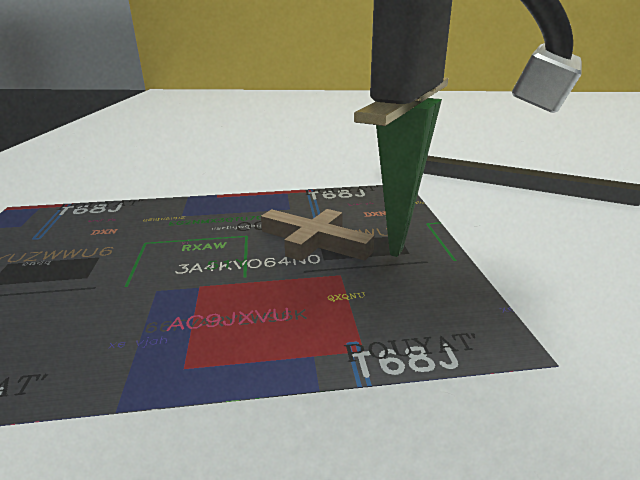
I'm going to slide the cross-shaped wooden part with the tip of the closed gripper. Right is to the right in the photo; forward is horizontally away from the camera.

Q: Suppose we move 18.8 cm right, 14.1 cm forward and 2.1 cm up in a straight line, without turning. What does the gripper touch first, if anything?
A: Nothing
